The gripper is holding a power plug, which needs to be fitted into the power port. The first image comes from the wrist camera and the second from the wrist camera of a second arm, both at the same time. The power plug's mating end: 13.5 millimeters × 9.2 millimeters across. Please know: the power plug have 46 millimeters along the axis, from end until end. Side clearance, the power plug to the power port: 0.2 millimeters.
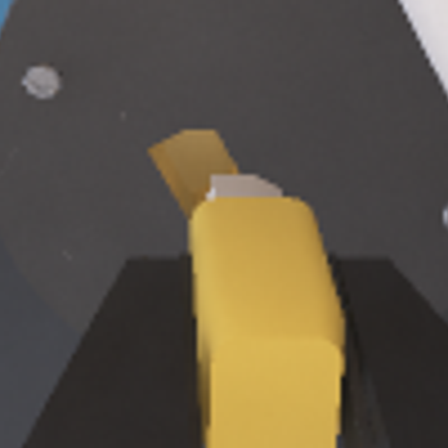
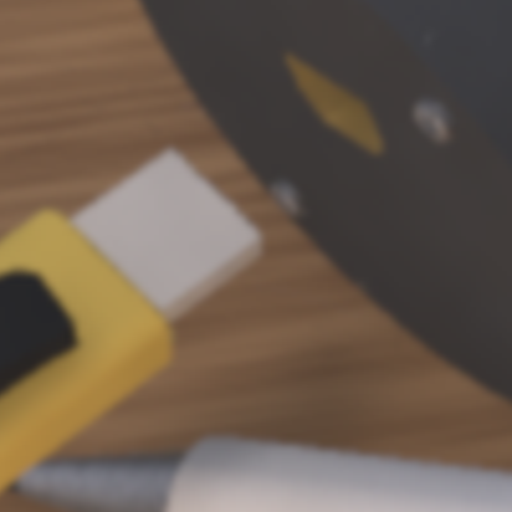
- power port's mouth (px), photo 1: x=200, y=174
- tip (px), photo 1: x=243, y=221
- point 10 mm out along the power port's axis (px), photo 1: x=203, y=201
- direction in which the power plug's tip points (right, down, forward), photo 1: [-0.02, -0.41, 0.91]
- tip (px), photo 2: x=218, y=206
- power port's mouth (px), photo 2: x=337, y=108
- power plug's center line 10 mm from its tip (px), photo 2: x=139, y=264
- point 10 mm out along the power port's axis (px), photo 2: x=262, y=162
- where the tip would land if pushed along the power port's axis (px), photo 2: x=333, y=122
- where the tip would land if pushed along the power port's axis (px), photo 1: x=236, y=177
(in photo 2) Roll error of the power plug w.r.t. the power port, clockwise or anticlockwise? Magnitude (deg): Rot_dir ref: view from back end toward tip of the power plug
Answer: 28.9° clockwise
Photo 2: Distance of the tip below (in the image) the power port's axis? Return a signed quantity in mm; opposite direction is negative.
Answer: +1.0
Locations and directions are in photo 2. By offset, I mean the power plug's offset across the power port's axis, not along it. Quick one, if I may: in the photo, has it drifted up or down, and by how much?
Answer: Down, 1.0 mm
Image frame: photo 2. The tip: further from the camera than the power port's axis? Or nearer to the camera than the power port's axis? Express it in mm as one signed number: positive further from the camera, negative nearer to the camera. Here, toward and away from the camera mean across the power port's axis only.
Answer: +5.0
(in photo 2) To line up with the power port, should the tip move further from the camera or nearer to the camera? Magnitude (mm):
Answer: 5.0 mm nearer
